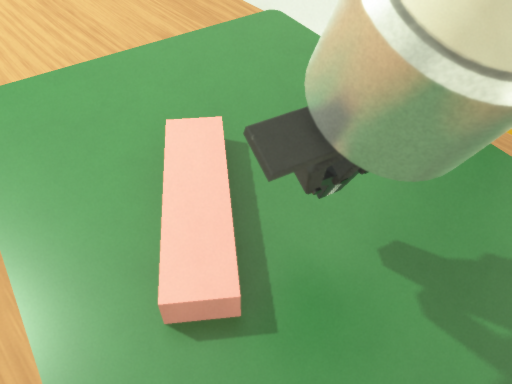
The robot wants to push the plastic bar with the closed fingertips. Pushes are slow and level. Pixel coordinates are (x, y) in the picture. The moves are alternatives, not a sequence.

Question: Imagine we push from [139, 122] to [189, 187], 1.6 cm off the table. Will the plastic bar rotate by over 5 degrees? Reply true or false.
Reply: true

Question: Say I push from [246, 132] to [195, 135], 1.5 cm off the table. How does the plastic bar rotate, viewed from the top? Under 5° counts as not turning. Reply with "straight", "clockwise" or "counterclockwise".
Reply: counterclockwise

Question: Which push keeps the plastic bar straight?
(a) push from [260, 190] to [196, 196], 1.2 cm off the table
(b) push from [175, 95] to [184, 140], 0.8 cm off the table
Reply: (b)
